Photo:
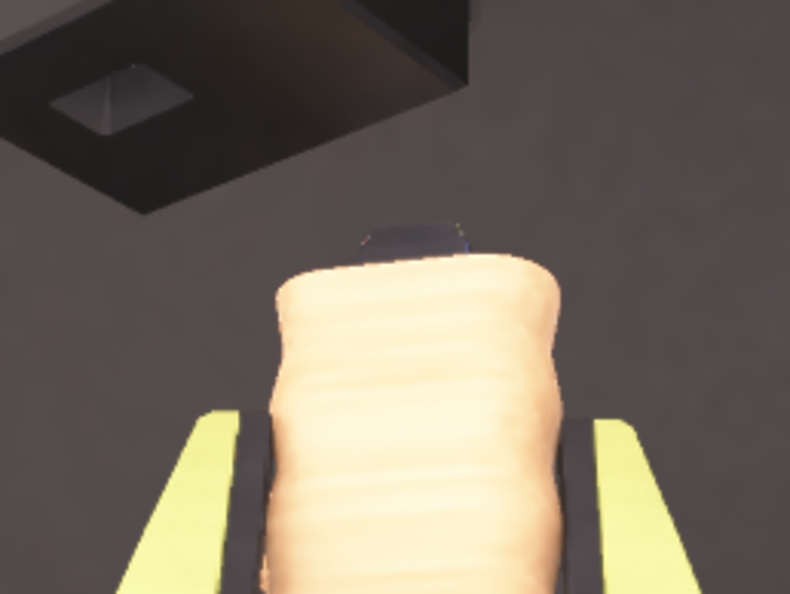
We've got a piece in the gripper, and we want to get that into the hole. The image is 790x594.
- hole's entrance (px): (121, 100)
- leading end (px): (420, 236)
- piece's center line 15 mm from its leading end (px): (415, 421)
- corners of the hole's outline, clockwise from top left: (47, 103), (139, 61), (196, 97), (104, 137)
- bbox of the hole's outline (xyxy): [47, 61, 196, 137]
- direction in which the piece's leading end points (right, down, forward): [0.00, -0.88, 0.48]
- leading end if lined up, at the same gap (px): (115, 152)
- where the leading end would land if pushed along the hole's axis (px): (421, 187)
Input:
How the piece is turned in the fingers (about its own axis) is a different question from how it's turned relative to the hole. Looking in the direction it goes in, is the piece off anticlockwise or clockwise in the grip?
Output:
anticlockwise
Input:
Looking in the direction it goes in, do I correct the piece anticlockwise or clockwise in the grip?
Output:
clockwise
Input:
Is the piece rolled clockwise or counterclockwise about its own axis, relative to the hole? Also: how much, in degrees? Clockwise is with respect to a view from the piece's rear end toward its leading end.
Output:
23° clockwise
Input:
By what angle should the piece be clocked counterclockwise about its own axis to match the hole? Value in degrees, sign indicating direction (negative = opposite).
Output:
23
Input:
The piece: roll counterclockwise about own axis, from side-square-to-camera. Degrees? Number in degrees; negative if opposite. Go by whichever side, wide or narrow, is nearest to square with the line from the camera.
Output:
15
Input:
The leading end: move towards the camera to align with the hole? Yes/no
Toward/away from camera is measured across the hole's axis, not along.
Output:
yes
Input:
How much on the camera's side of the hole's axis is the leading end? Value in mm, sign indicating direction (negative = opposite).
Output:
-9
